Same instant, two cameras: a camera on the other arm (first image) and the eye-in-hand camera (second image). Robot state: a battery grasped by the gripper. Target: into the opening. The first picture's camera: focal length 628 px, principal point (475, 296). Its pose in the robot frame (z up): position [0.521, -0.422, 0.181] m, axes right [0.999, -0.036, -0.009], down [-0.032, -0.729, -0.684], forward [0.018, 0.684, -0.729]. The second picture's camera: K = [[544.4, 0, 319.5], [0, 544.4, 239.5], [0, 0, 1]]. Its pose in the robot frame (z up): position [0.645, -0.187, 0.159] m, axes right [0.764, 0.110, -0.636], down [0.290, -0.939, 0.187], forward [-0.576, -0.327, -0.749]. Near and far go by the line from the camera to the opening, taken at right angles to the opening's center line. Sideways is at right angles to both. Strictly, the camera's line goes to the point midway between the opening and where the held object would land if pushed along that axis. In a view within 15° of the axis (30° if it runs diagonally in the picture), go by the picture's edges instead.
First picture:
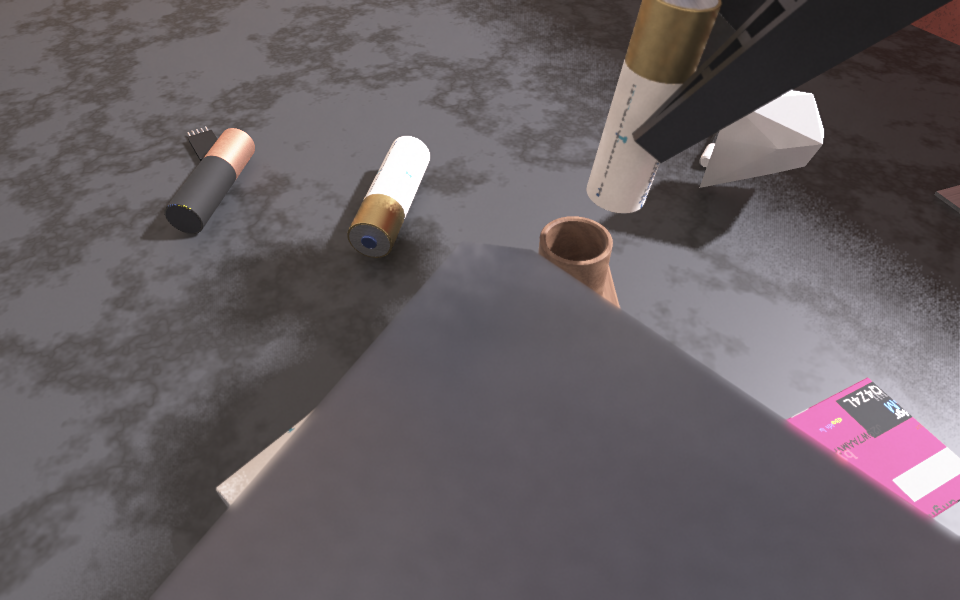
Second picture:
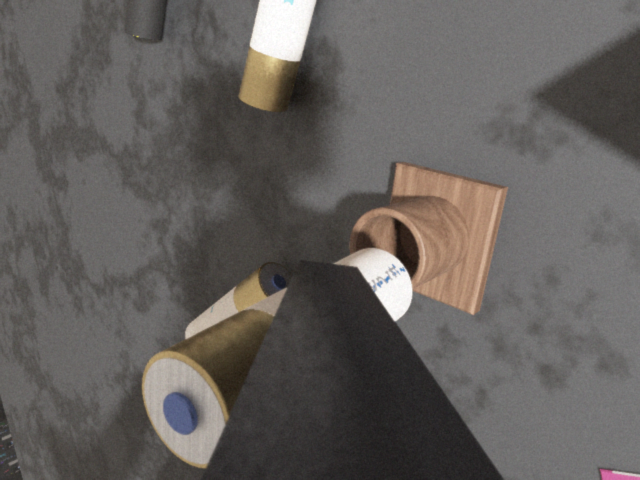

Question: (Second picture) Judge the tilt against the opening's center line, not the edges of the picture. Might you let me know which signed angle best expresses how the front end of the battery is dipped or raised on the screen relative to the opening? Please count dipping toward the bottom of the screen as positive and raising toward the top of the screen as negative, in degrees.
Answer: -5°
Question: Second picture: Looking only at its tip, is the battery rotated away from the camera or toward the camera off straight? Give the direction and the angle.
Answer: Away from the camera, 5°
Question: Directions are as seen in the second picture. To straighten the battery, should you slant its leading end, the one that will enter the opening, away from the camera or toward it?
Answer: toward
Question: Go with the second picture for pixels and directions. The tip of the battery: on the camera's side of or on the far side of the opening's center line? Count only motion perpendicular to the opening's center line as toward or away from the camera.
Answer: camera's side
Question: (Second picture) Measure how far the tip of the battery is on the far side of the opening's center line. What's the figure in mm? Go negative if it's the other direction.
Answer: -8.5
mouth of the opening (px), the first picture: (576, 238)
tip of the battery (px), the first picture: (615, 195)
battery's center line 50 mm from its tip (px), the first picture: (660, 62)
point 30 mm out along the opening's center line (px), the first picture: (585, 174)
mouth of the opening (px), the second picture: (384, 252)
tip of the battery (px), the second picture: (376, 285)
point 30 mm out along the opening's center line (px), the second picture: (323, 275)
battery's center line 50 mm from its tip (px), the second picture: (259, 361)
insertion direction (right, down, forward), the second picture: [0.64, -0.19, 0.75]
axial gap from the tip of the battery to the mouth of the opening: 21.4 mm
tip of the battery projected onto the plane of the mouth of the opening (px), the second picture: (416, 267)
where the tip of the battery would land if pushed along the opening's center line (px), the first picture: (606, 239)
